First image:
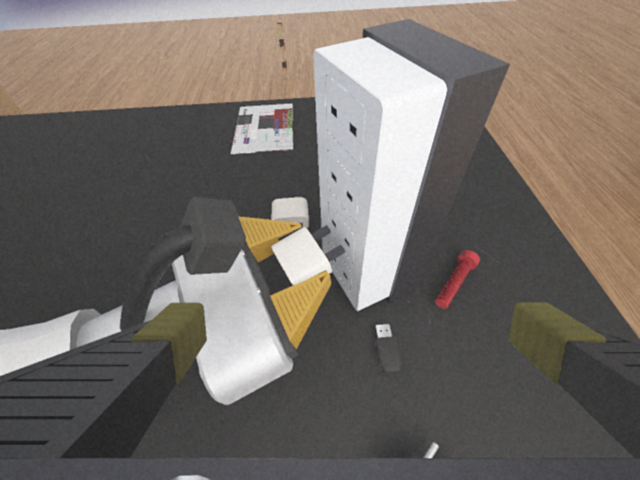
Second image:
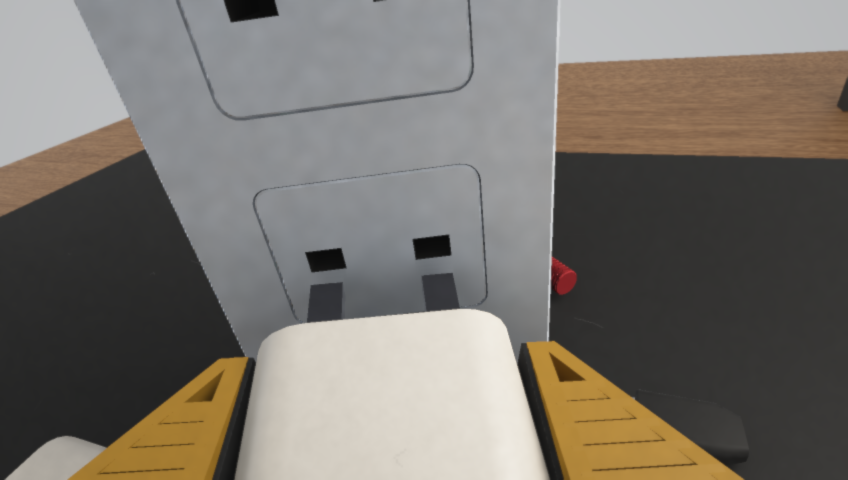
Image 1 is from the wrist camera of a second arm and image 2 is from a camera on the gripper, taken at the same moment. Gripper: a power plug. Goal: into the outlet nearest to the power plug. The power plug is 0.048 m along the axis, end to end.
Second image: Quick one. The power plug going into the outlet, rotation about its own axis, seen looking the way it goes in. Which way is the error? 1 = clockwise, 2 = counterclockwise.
1

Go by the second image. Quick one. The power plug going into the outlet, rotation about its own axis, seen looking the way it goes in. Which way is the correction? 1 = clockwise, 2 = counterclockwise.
2

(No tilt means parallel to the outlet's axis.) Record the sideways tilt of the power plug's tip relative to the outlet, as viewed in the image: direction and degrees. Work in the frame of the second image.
Left, 5.3°

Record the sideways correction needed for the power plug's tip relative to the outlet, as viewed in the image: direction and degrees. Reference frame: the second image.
Right, 5.3°

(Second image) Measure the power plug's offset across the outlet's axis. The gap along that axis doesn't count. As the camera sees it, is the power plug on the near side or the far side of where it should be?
the far side

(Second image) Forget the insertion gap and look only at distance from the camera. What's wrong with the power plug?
Too far from the camera.

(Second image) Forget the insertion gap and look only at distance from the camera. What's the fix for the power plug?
Move it toward the camera.

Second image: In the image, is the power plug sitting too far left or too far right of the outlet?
Right

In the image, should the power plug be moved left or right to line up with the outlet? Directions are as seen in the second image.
Left

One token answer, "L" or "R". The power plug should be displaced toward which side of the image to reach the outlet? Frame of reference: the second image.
L

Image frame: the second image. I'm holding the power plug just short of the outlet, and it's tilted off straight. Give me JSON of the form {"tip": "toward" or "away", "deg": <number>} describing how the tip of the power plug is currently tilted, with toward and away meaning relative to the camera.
{"tip": "toward", "deg": 10.5}

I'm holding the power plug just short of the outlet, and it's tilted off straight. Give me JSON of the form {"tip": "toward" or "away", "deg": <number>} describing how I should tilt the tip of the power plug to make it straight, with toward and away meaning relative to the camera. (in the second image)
{"tip": "away", "deg": 10.5}
